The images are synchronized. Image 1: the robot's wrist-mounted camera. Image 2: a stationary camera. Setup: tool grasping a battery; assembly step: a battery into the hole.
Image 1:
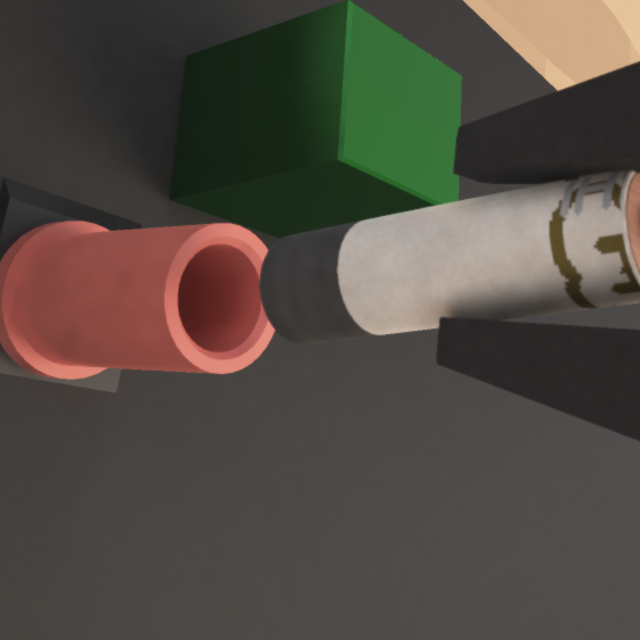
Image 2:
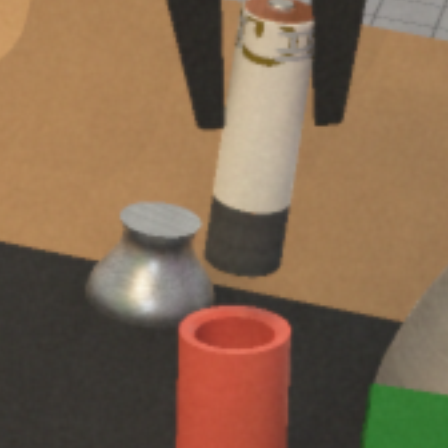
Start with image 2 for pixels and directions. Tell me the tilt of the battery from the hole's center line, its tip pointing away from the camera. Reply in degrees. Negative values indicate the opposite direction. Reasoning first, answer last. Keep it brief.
Tip at (242, 261)
50 mm back along its center line: (280, 8)
If it were straight, that would be at (249, 5)
The difference has a component of 1.2 px closer to the camera
At about 1.94 px/mm, that's 1.2 / 1.94 = 0.6 mm
Its back end leans asin(0.6 / 50) = 1° that way, so its tip points farther from the camera
Final answer: 1

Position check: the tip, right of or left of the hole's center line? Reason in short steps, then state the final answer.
Tip at (242, 261), hole at (235, 329)
Gap along the axis ≈ 13.6 mm
Pushed straight in, it lands at (240, 328)
Its miss has a component of 5.0 px right
Scale that way ≈ 5.41 px/mm
Offset = 5.0 / 5.41 = 0.9 mm
Final answer: Right

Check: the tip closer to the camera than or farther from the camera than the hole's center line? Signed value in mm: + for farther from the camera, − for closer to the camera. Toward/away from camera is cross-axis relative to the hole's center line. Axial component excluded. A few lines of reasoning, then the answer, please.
Image 2: tip at (242, 261), hole at (235, 329)
Image 1: tip at (297, 289), hole at (226, 297)
Let g be the gap along the axis, d the offset away from image 2's camera, and s the offset to the right in image 2
s ≈ 0.9 mm
In image 2 it looks 12.4 mm out along the axis: 0.9 g + 0.43 d = 12.4
In image 1 it looks 8.9 mm out along the axis: 0.66 g - 0.74 d + 0.1 s = 8.9
Solving: g = 13.6 mm, d = 0.3 mm
Final answer: 0.3

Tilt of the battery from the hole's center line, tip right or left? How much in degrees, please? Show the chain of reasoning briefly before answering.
Tip at (242, 261)
50 mm back along its center line: (280, 8)
If it were straight, that would be at (249, 5)
The difference has a component of 31.1 px right
At about 5.57 px/mm, that's 31.1 / 5.57 = 5.6 mm
Its back end leans asin(5.6 / 50) = 6° that way, so its tip points left
Final answer: 6° left
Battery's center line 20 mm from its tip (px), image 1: (421, 269)
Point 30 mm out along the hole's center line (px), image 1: (396, 296)
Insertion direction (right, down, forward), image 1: [-0.83, 0.05, 0.55]
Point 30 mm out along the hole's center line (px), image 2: (239, 179)
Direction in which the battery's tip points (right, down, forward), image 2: [-0.16, 0.93, 0.32]
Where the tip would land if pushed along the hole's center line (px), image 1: (225, 290)

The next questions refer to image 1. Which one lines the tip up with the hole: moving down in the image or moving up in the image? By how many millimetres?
1.0 mm down

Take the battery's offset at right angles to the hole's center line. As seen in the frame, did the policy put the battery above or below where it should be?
Above
